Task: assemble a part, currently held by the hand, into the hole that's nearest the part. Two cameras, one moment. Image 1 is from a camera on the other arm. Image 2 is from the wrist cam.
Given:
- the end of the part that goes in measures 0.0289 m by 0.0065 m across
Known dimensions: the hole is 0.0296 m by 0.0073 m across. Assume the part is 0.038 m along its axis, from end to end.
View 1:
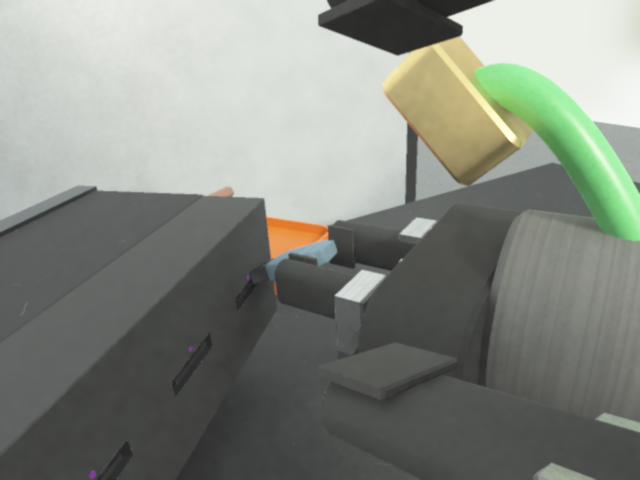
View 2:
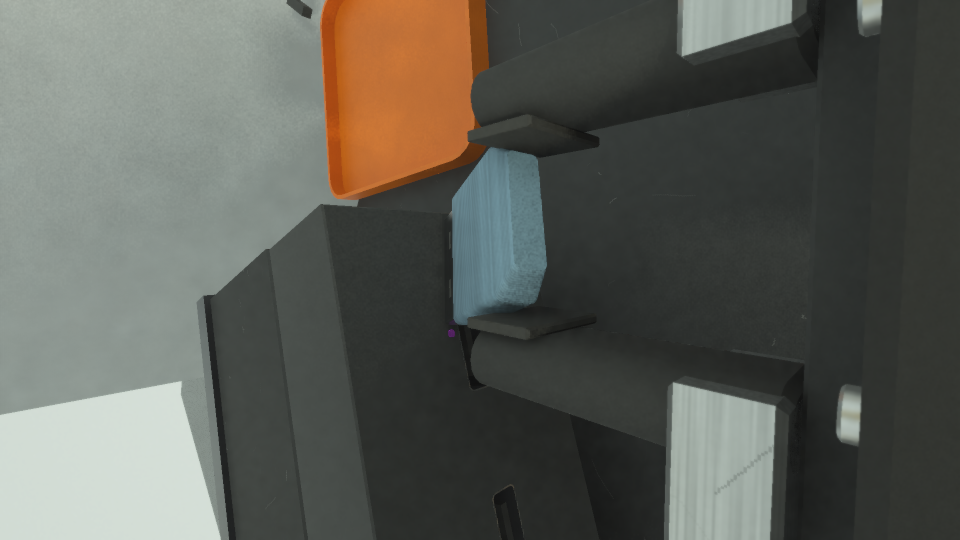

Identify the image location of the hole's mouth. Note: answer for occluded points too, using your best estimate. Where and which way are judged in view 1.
(248, 289)
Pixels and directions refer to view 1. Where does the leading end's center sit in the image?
(262, 270)
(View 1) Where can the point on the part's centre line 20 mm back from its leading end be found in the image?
(297, 260)
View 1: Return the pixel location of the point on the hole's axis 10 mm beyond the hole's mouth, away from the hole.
(267, 290)
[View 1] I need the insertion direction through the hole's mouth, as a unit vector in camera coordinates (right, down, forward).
[-0.97, -0.06, 0.25]
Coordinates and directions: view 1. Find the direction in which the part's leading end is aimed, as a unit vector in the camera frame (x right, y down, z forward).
[-0.91, 0.27, 0.30]
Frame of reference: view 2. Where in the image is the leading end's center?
(456, 270)
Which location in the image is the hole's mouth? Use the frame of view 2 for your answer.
(469, 329)
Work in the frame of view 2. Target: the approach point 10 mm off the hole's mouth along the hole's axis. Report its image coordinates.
(496, 323)
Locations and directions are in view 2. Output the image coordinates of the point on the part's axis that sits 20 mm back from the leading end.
(487, 242)
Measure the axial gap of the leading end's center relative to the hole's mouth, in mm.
1
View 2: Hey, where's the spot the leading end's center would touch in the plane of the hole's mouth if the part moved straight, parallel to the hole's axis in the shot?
(452, 271)
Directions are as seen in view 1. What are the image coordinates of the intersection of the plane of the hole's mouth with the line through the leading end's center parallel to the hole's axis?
(259, 270)
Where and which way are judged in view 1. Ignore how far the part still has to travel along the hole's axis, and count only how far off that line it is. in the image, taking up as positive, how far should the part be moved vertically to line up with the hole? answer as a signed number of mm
-10 mm
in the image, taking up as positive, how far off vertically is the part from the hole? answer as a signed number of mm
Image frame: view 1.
+10 mm
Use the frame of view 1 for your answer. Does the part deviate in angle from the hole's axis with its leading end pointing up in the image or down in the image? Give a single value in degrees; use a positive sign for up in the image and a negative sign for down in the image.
-18.6
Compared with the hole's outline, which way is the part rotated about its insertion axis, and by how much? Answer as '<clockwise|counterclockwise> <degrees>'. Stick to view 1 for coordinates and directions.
clockwise 14.1
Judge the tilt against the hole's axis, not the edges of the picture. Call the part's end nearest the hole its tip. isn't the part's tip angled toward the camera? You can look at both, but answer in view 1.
no
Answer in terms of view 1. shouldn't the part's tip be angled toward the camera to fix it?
yes
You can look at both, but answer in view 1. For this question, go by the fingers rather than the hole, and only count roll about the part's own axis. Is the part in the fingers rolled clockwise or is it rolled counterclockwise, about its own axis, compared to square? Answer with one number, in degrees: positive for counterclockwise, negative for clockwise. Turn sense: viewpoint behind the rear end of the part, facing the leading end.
-7.4
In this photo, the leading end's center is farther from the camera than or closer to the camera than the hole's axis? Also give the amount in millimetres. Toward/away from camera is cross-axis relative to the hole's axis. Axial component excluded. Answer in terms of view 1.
12 mm farther
